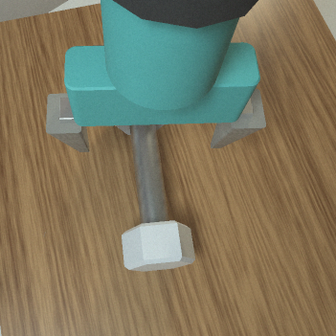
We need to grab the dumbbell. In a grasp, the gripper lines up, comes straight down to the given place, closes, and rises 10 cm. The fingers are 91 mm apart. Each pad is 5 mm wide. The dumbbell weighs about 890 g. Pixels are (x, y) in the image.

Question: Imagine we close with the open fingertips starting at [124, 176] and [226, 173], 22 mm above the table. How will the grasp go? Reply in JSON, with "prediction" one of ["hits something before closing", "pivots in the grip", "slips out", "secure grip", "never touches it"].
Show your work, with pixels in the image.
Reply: Way in: clear.
The fingers overlap it by 15 mm from their tips.
Width at the pads: 23 mm
Once gripped, the pads press on it head-on.
Weight: about 890 g
Center of mass: [148, 172], 1 mm horizontally from the middle of where it's gripped
The pads can hold that.
Answer: {"prediction": "secure grip"}
